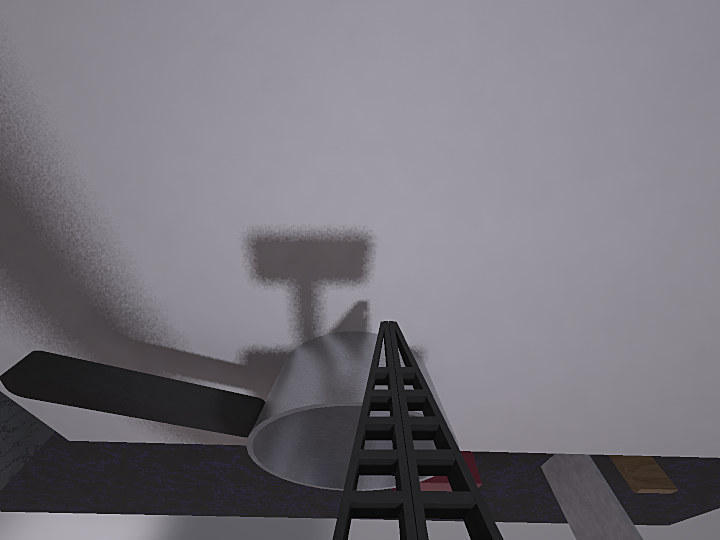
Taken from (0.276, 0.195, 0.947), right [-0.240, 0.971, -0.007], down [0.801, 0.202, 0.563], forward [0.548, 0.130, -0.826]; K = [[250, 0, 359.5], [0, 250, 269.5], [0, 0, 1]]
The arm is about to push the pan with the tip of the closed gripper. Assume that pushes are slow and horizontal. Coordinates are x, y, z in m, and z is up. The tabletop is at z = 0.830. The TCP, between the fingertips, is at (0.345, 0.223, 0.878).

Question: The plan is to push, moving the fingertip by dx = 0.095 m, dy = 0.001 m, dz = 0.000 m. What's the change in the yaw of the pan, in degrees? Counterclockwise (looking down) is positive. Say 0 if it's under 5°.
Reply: 0
